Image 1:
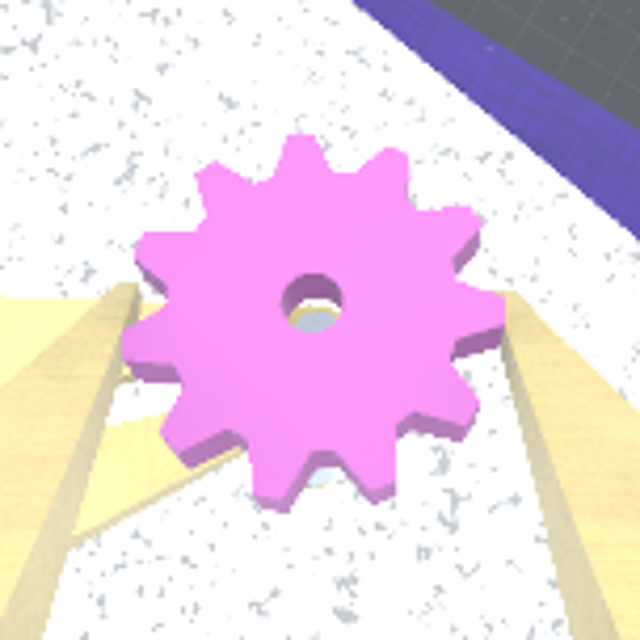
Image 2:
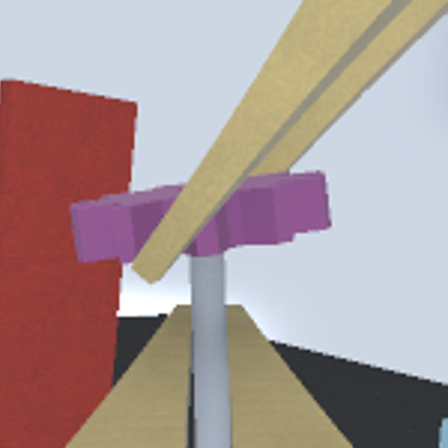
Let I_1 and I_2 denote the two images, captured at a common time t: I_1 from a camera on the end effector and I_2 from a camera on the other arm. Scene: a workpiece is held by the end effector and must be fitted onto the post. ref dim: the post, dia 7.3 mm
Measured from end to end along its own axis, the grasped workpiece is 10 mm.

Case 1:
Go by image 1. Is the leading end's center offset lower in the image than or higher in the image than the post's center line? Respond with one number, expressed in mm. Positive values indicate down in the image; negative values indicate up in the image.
-0.5
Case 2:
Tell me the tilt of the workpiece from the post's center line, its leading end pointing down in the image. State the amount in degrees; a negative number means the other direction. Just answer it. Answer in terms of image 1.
+4.9
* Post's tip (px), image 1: [317, 334]
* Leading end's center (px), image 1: [316, 326]
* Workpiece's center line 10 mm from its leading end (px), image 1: [312, 303]
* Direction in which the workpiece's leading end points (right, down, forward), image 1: [0.02, 0.47, 0.88]
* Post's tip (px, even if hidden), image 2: [206, 252]
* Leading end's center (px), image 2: [203, 237]
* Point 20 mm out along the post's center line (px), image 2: [203, 155]
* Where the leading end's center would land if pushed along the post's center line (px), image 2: [204, 252]
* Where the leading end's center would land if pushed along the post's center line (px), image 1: [316, 331]
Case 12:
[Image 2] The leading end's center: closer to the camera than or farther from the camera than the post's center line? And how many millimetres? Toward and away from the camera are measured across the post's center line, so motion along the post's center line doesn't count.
Closer, 0.1 mm
